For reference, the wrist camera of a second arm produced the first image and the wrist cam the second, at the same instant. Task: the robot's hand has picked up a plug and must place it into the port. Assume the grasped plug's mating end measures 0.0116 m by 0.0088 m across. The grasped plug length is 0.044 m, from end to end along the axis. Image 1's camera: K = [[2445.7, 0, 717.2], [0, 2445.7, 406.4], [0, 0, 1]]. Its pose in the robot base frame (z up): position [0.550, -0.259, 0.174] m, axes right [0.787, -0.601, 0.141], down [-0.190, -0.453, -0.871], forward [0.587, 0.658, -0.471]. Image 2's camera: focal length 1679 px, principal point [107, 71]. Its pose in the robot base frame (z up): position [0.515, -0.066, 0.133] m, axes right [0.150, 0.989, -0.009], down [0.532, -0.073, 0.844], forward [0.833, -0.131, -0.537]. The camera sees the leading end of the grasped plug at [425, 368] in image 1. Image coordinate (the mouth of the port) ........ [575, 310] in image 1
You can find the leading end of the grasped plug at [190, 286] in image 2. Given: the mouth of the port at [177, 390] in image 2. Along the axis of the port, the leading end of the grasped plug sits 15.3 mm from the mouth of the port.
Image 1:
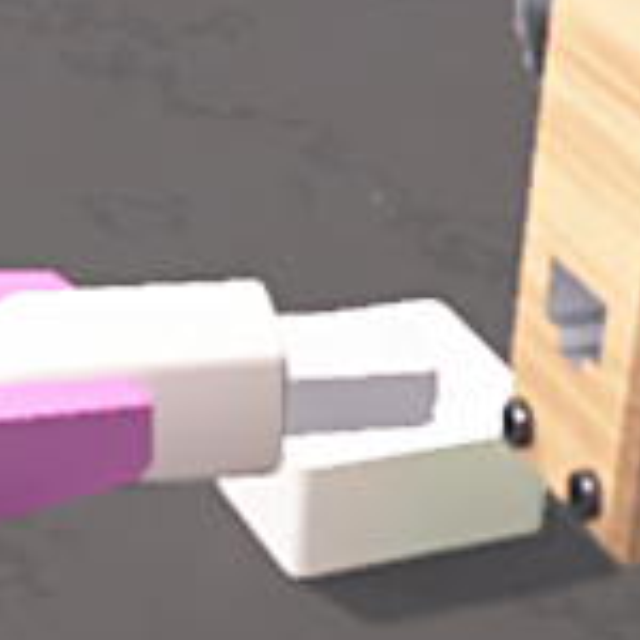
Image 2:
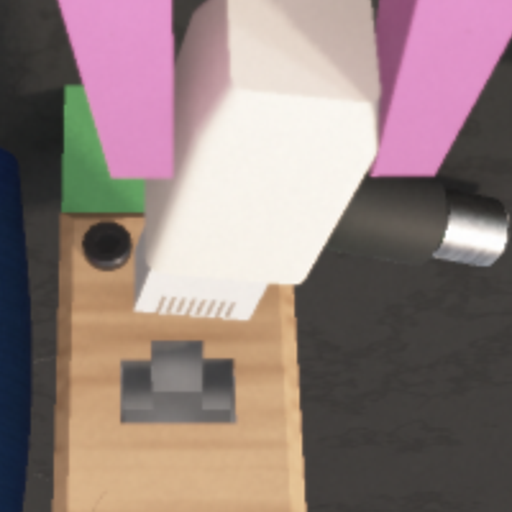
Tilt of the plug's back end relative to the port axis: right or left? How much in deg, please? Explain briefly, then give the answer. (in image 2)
Tip at [190, 286]
30 mm back along its center line: [261, 129]
If it were straight, that would be at [192, 137]
The difference has a component of 69.4 px right
At about 11.65 px/mm, that's 69.4 / 11.65 = 6.0 mm
Its back end leans asin(6.0 / 30) = 12° that way, so its tip points left
=> 12° right

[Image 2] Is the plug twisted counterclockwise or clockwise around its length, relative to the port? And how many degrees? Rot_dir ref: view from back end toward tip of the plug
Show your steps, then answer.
Across its tip, its midline runs from [133, 282] to [246, 291]
Matched to the port, that would run from [133, 282] to [246, 291]
So it's rolled about 0°
=> 0°

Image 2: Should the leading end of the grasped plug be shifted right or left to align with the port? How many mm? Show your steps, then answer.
Tip at [190, 286], port at [177, 390]
Gap along the axis ≈ 15.3 mm
Pushed straight in, it lands at [189, 347]
Its miss has a component of 11.5 px right
Scale that way ≈ 9.29 px/mm
Offset = 11.5 / 9.29 = 1.2 mm
=> 1.2 mm left

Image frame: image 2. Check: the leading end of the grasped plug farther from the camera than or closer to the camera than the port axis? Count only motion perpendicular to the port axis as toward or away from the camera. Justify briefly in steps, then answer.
Image 2: tip at [190, 286], port at [177, 390]
Image 1: tip at [425, 368], port at [575, 310]
Let g be the gap along the axis, d the offset away from image 2's camera, and s the offset to the right in image 2
s ≈ 1.2 mm
In image 2 it looks 10.3 mm out along the axis: 0.37 g + 0.93 d - 0.01 s = 10.3
In image 1 it looks 15.3 mm out along the axis: 0.89 g + 0.24 d + 0.4 s = 15.3
Solving: g = 15.3 mm, d = 5.0 mm
=> farther

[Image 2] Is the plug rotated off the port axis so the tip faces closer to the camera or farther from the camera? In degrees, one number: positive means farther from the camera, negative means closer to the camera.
-2

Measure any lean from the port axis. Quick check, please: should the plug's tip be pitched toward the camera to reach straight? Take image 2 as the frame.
No
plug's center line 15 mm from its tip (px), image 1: [272, 378]
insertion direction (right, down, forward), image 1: [0.85, -0.14, 0.51]
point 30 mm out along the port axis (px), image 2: [177, 268]
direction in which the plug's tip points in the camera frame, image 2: [-0.16, 0.56, 0.81]
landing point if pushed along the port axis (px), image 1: [563, 348]

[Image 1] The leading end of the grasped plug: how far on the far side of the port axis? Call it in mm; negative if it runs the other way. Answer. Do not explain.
3.7

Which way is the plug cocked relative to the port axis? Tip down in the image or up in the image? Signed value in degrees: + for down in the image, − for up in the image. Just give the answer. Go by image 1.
4

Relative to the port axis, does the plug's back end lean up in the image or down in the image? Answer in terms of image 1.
up
